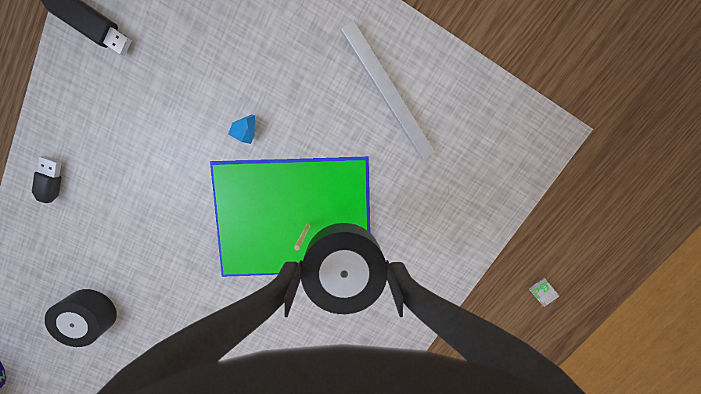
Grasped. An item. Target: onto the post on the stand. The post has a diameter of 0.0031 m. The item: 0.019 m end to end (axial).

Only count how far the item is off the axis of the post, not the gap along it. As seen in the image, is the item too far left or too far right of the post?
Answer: Too far right
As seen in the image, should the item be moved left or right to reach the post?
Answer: Left
